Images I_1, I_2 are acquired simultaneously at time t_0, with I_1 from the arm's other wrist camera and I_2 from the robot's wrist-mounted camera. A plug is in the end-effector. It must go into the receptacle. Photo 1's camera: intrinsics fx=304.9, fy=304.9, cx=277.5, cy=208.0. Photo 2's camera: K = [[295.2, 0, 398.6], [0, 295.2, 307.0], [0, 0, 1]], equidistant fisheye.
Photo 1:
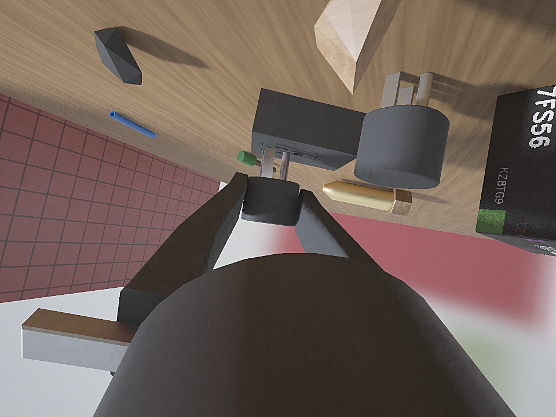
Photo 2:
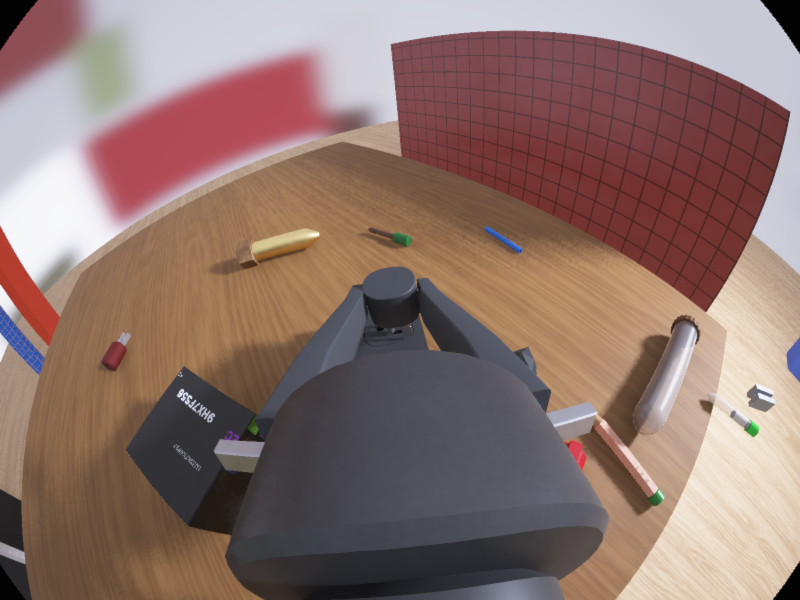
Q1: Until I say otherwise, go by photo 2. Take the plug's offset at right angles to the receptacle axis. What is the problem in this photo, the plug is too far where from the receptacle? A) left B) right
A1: B
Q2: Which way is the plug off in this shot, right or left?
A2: It's off to the right.
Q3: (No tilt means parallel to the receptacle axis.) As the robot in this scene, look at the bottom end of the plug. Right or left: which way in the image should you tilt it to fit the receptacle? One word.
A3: left
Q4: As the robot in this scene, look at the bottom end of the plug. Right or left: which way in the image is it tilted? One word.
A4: right
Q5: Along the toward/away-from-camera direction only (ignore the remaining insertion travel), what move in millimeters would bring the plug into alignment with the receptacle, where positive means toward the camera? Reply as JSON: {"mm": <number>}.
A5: {"mm": -7}
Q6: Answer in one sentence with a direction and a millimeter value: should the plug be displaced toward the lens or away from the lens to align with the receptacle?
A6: It should be displaced 7 mm away from the lens.
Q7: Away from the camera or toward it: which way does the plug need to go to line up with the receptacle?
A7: away
